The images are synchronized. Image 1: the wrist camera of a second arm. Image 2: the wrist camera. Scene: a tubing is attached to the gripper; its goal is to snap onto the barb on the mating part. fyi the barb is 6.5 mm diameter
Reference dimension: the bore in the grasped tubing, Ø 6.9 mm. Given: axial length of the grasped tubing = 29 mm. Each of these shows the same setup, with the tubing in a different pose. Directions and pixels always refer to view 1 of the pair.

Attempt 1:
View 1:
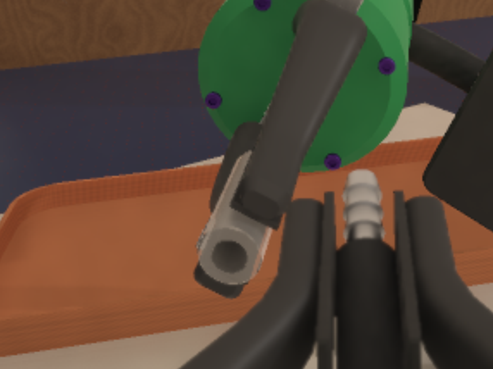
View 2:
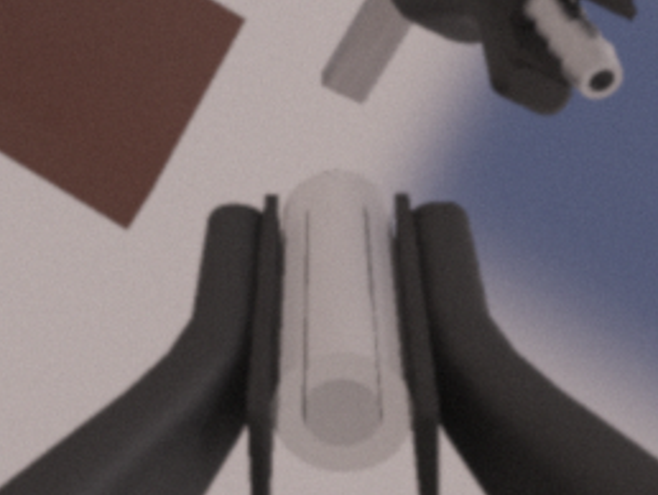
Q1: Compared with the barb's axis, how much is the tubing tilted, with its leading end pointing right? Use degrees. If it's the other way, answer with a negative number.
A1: -8
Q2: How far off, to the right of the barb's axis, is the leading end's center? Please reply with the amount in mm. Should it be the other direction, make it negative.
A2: -23
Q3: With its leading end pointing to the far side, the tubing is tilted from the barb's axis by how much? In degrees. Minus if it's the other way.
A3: -19

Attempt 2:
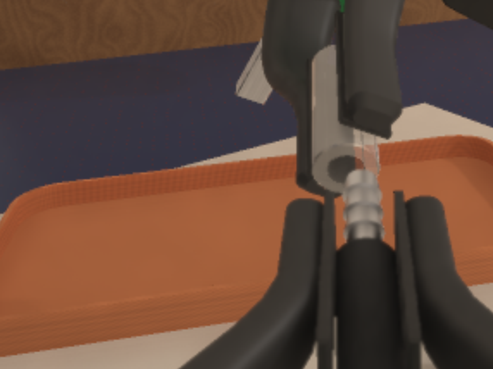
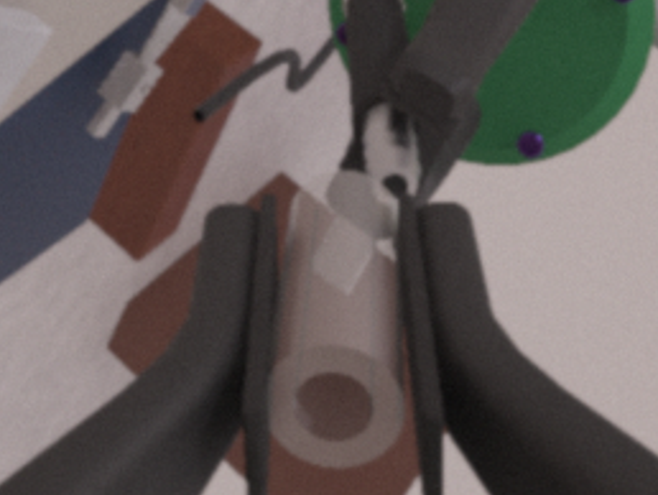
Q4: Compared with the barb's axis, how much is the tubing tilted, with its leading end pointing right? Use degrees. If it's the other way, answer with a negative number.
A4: 1
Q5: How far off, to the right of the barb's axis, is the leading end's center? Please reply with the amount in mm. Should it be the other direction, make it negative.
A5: -3
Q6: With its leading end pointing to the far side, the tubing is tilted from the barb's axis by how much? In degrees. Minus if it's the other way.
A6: -3

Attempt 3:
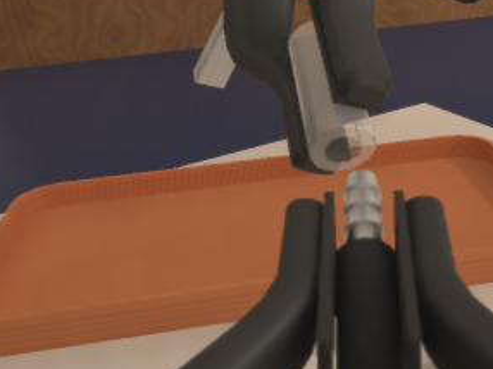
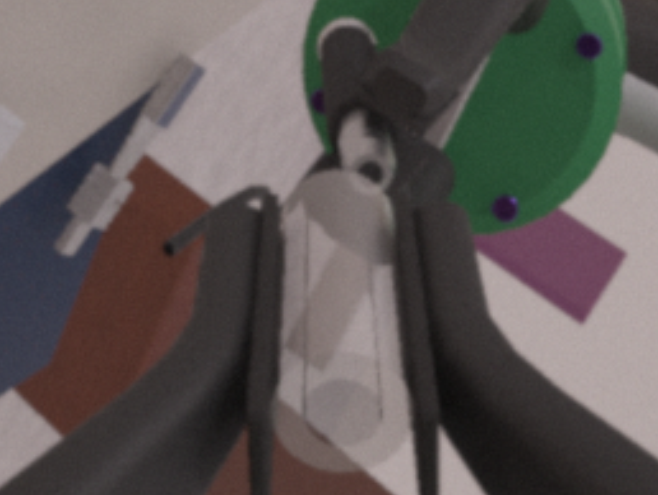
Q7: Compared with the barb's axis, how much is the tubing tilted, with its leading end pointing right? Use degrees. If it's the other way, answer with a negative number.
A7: 9
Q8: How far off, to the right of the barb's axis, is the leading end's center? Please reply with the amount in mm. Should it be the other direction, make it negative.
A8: -3
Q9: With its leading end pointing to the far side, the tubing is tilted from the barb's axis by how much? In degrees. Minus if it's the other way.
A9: 3

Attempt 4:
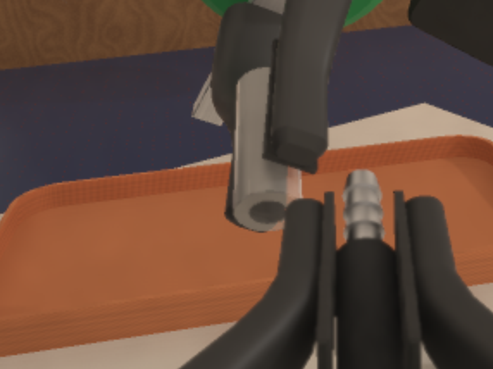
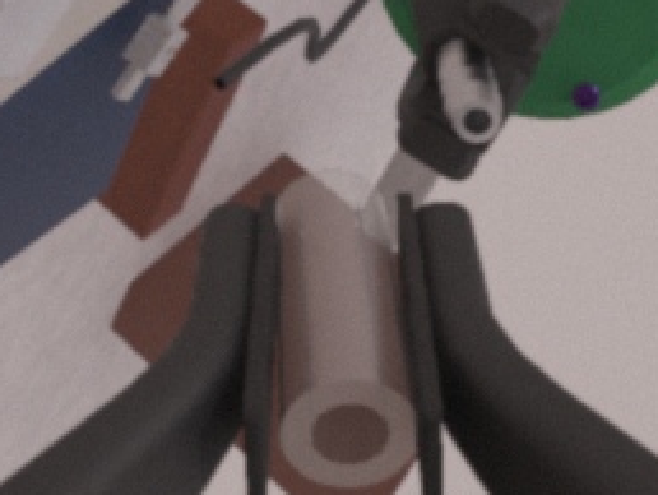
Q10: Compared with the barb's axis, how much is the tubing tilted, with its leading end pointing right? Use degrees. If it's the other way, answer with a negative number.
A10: 4
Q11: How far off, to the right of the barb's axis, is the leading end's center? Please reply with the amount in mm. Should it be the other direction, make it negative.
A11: -16
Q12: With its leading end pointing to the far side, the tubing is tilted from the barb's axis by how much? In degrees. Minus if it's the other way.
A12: 5
